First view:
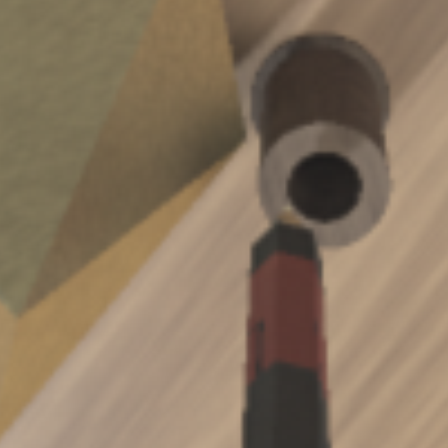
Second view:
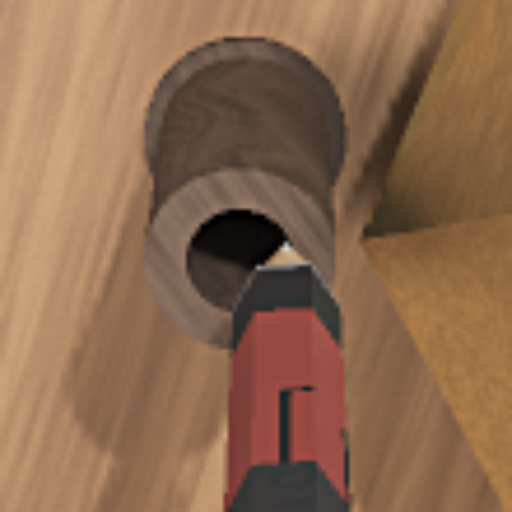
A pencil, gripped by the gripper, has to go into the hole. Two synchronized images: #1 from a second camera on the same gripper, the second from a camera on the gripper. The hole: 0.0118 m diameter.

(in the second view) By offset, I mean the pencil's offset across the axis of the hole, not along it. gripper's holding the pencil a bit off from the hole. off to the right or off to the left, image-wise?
to the right
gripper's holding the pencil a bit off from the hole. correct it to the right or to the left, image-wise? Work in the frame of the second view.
to the left
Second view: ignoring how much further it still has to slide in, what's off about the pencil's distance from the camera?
it's too close
